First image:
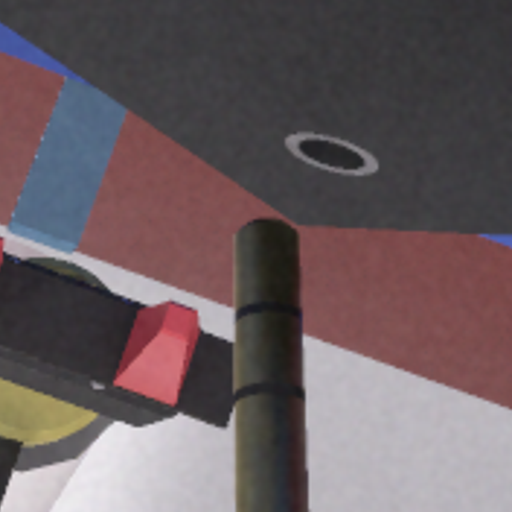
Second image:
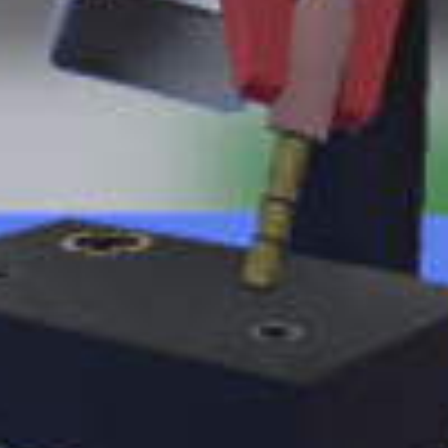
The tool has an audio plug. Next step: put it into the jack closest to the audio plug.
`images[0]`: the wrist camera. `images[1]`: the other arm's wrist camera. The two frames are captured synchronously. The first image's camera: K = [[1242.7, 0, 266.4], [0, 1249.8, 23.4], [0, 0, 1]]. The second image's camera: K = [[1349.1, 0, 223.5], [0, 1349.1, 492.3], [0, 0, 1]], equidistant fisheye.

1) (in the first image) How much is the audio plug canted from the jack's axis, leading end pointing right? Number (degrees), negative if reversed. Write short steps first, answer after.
Leading end at [266, 228]
20 mm back along its center line: [270, 433]
If it were straight, that would be at [205, 433]
The difference has a component of 62.4 px right
At about 11.15 px/mm, that's 62.4 / 11.15 = 5.6 mm
Its rear end leans asin(5.6 / 20) = 16° that way, so its leading end points left
So: -16

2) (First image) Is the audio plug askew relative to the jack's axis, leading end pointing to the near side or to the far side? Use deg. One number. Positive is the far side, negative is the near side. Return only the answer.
12

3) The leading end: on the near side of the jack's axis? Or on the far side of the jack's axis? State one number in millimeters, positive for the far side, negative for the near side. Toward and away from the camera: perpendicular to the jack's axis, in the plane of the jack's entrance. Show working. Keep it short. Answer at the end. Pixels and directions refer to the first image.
The first image: leading end at [266, 228], jack at [331, 154]
The second image: leading end at [256, 289], jack at [276, 332]
Let g be the gap along the axis, d the offset away from the first image's camera, and s the offset to the right in the first image
s ≈ -4.1 mm
In the first image it looks 8.7 mm out along the axis: 0.94 g + 0.34 d + 0.01 s = 8.7
In the second image it looks 8.0 mm out along the axis: 0.96 g - 0.28 d + 0.07 s = 8.0
Solving: g = 8.9 mm, d = 1.0 mm
So: 1.0
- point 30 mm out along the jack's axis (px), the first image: [245, 458]
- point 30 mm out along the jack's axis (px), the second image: [278, 177]
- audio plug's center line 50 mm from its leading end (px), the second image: [319, 33]
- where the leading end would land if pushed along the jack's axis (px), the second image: [256, 334]
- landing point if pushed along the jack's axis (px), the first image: [291, 145]

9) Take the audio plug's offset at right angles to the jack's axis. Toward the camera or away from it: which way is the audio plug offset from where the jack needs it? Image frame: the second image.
Toward

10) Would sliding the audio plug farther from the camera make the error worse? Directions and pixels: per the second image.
No
